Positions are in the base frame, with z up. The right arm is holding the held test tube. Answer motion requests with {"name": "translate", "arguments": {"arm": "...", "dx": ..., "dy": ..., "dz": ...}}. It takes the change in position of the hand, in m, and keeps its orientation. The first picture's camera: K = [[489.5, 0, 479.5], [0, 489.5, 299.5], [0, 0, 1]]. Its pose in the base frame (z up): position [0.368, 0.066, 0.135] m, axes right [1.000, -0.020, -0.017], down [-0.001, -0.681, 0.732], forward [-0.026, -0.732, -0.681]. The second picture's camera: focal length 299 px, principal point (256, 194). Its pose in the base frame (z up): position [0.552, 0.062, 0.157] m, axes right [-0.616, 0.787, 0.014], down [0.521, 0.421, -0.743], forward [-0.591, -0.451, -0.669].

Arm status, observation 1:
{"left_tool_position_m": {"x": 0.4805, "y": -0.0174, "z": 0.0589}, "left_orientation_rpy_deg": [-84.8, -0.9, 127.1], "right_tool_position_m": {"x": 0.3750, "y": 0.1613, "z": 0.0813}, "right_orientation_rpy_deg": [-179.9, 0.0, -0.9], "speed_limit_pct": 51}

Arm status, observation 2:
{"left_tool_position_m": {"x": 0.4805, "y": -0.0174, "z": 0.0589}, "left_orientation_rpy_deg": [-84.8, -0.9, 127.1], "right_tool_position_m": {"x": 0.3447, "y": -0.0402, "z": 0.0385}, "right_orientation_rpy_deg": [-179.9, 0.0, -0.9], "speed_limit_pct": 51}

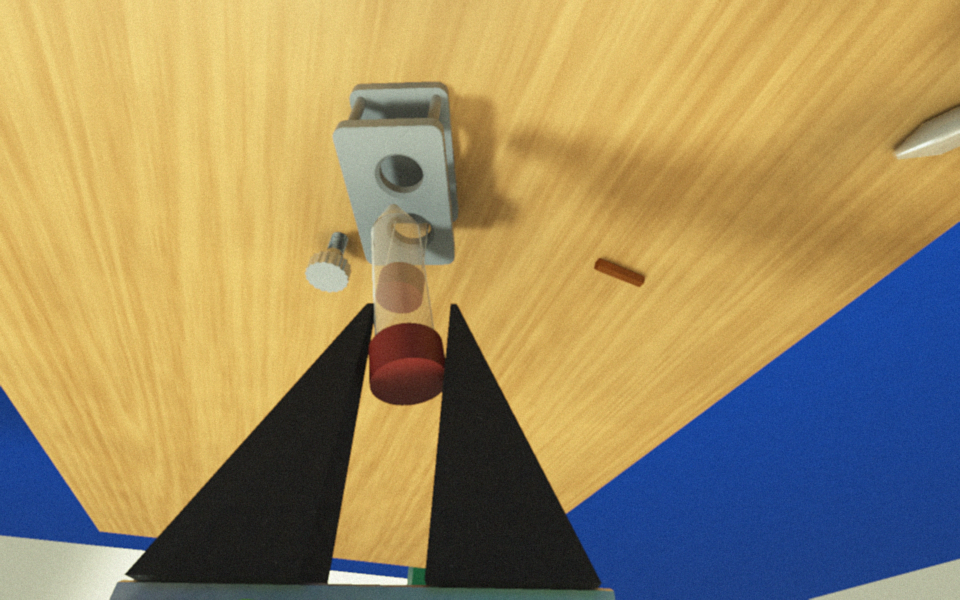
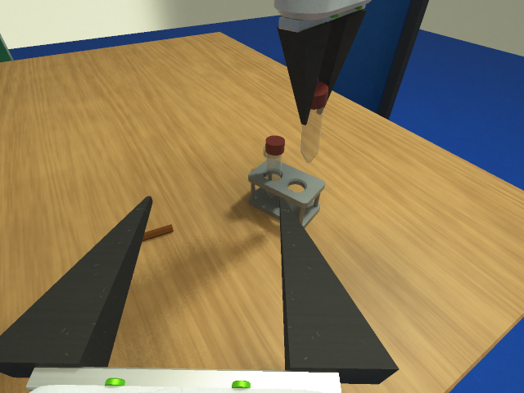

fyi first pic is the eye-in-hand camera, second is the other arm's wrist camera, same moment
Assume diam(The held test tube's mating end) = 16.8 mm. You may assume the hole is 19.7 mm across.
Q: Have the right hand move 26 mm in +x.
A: {"name": "translate", "arguments": {"arm": "right", "dx": 0.0260, "dy": 0.0000, "dz": 0.0000}}
